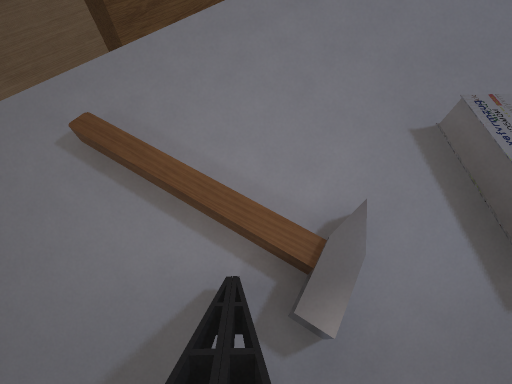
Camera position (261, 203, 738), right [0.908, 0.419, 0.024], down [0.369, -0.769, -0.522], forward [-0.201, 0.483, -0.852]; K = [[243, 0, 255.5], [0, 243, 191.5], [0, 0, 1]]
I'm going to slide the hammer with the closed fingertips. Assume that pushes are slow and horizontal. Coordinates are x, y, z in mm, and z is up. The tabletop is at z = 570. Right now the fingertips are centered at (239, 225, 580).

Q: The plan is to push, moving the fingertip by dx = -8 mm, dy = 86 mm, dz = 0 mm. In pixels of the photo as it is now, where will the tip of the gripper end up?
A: (274, 177)

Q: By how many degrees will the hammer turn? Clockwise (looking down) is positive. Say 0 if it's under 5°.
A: 41

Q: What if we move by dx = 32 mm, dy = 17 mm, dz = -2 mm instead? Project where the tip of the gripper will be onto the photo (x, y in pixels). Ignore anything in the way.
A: (290, 282)

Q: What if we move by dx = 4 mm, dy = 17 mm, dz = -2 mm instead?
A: (250, 264)
